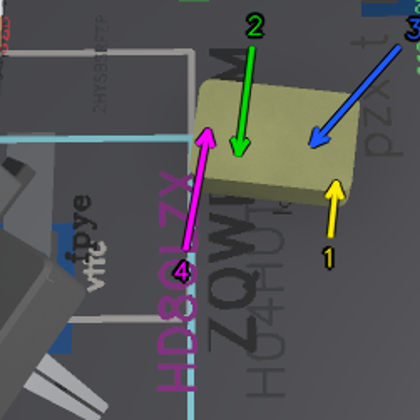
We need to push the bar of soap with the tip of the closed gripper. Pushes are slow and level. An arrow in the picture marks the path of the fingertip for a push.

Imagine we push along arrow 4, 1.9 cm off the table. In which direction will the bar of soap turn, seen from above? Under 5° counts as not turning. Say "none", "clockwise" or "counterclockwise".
clockwise
